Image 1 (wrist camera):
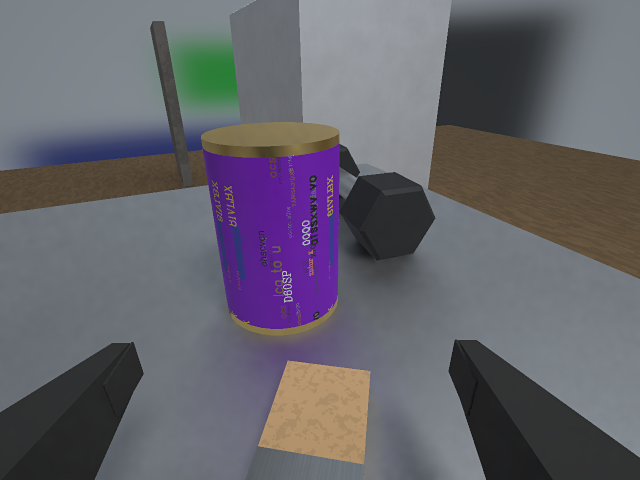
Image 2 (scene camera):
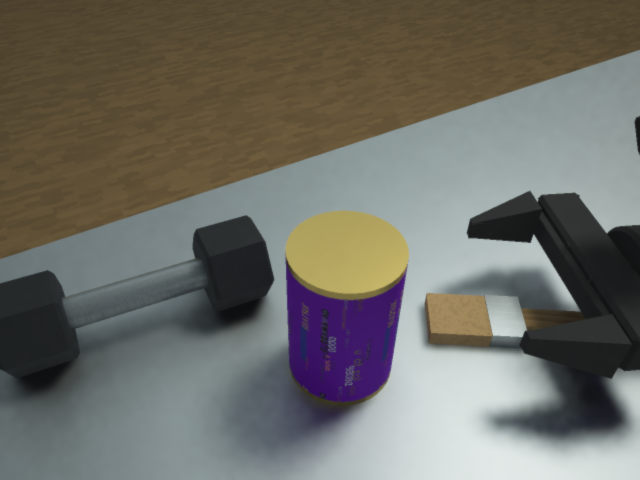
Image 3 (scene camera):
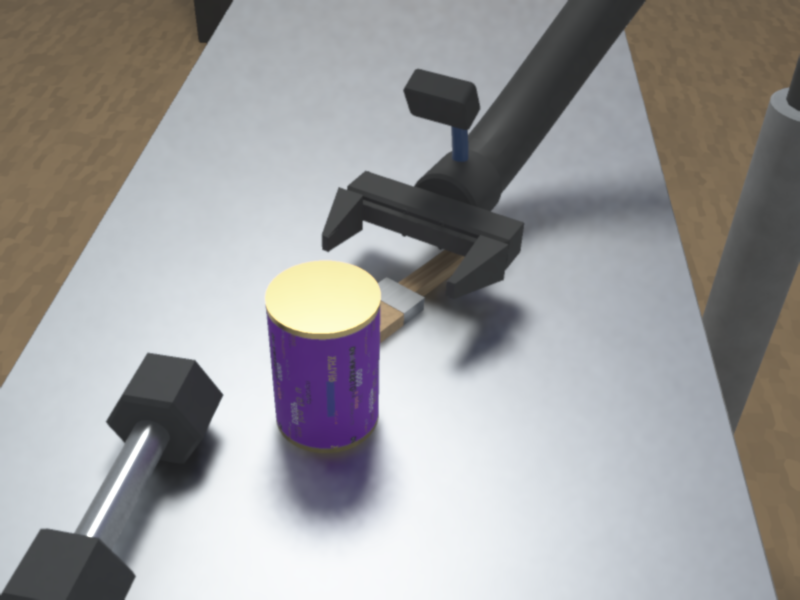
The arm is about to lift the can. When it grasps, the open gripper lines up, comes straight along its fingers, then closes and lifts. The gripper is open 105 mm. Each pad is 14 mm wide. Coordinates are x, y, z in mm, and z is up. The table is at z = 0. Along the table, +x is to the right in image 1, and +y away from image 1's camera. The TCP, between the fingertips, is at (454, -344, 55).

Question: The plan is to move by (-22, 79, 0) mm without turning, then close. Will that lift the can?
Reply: No.

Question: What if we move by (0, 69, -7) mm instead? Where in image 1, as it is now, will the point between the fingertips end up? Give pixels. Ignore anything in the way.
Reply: (303, 268)

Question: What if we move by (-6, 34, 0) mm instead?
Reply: (285, 297)

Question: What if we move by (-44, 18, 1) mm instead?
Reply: (181, 320)

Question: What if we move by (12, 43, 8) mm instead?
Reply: (326, 269)
